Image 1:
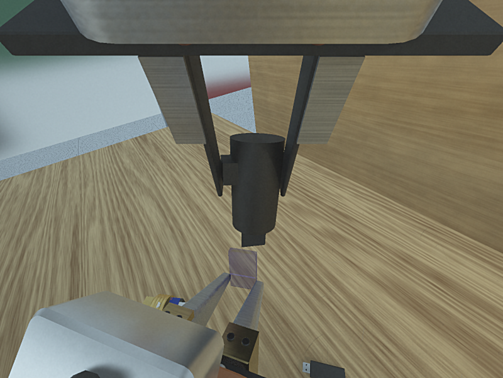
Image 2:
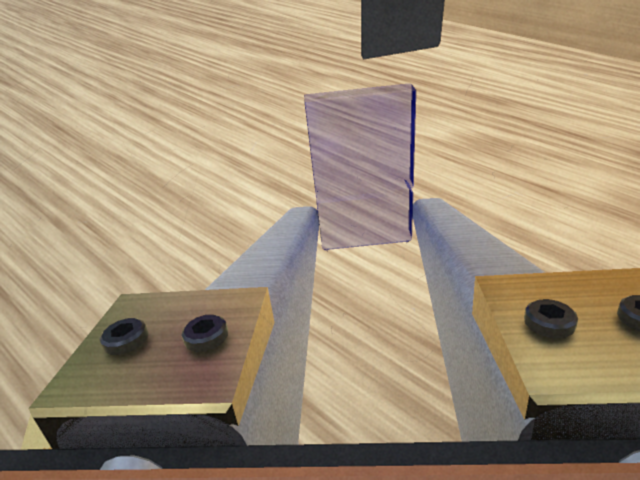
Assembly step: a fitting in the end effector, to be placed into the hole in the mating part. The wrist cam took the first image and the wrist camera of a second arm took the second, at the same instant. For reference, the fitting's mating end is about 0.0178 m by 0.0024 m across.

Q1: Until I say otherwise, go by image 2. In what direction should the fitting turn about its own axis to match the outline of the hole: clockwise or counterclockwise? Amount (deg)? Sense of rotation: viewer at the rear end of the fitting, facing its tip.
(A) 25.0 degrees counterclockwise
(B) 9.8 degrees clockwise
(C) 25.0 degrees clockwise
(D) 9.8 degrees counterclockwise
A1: C

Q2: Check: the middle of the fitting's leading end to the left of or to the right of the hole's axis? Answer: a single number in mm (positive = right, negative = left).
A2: 7.6

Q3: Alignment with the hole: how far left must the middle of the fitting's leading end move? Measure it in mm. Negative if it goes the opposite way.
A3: 7.6

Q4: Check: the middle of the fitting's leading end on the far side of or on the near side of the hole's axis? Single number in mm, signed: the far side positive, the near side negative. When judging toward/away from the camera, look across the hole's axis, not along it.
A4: 2.5

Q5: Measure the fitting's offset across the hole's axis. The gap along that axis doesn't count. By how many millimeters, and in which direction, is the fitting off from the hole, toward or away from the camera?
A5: 2.5 mm away from the camera

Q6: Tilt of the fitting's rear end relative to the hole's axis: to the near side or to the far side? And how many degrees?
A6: 0.5 degrees to the far side
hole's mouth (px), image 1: (242, 251)
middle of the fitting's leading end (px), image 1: (253, 245)
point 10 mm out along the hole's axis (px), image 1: (242, 240)
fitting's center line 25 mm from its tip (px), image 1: (254, 215)
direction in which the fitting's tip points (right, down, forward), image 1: [-0.03, 0.91, 0.40]
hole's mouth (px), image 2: (359, 92)
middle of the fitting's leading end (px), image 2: (398, 52)
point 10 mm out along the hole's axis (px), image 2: (356, 35)
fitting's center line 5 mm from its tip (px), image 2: (399, 22)
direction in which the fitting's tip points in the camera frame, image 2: [0.04, 0.81, 0.58]
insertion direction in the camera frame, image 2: [0.09, 0.81, 0.58]
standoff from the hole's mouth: 6.2 mm
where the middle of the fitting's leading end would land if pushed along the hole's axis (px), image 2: (398, 86)
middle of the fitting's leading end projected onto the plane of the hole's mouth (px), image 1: (253, 251)
